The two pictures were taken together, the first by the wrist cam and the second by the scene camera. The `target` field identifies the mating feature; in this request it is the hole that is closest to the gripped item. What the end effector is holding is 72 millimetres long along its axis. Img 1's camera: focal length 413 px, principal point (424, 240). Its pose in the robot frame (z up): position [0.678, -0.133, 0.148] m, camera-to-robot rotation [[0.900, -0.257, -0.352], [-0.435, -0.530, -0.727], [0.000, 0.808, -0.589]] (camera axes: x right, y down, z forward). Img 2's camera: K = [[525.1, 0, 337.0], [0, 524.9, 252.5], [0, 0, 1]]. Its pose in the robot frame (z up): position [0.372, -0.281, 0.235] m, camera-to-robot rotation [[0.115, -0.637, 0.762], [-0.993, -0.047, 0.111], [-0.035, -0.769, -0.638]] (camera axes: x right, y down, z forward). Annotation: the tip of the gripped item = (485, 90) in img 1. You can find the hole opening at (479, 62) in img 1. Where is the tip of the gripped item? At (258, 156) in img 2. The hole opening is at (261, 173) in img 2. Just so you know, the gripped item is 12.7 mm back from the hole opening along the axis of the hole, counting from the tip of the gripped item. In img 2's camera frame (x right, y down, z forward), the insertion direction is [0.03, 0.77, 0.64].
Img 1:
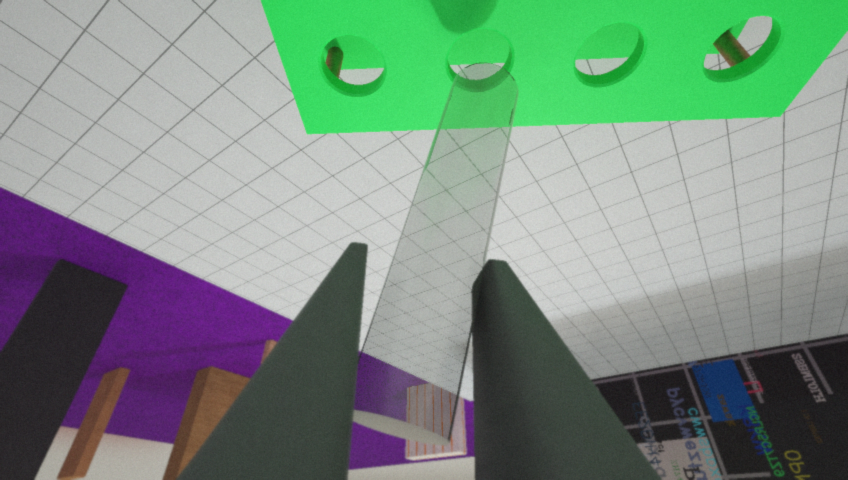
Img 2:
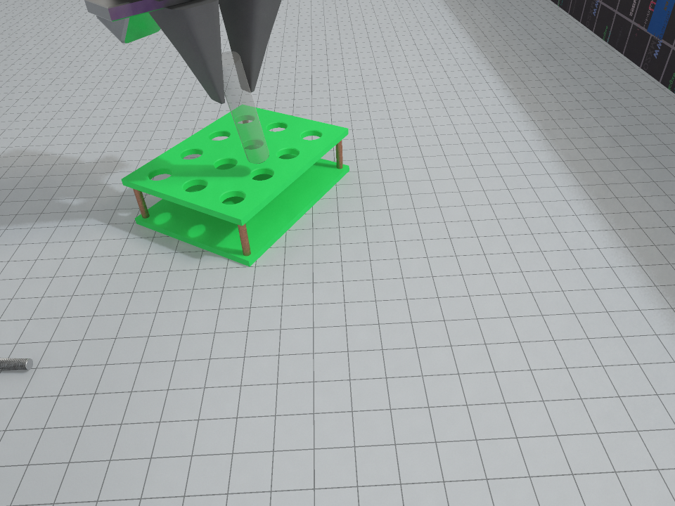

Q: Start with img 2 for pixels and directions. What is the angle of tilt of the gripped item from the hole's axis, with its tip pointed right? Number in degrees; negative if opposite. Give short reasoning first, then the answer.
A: Tip at (258, 156)
50 mm back along its center line: (237, 92)
If it were straight, that would be at (247, 81)
The difference has a component of 11.4 px left
At about 1.73 px/mm, that's 11.4 / 1.73 = 6.6 mm
Its back end leans asin(6.6 / 50) = 8° that way, so its tip points right
=> 8
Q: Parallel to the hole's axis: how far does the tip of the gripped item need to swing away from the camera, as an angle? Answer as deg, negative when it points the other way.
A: -12
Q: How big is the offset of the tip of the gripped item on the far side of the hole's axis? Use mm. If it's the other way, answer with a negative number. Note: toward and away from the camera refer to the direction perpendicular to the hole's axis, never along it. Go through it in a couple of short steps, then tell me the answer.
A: Img 2: tip at (258, 156), hole at (261, 173)
Img 1: tip at (485, 90), hole at (479, 62)
Let g be the gap along the axis, d the offset away from img 2's camera, and s the offset to the right in img 2
s ≈ -0.4 mm
In img 2 it looks 11.2 mm out along the axis: 0.86 g + 0.51 d = 11.2
In img 1 it looks 0.3 mm across the axis (right is positive): 0.87 d + 0.49 s = 0.3
Solving: g = 12.7 mm, d = 0.6 mm
=> 0.6
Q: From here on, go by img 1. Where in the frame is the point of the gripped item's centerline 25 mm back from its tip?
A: (463, 171)
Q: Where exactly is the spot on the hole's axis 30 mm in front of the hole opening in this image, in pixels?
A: (491, 145)
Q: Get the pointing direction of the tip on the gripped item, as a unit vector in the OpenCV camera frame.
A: [0.25, -0.81, 0.53]
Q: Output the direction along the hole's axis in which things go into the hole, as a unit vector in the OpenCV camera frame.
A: [0.00, -0.81, 0.59]
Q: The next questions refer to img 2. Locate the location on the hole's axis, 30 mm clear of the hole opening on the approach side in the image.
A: (255, 132)
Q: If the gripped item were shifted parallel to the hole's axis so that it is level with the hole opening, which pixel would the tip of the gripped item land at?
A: (261, 173)
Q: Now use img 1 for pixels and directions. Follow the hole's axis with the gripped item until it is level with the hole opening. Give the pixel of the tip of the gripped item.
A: (480, 59)
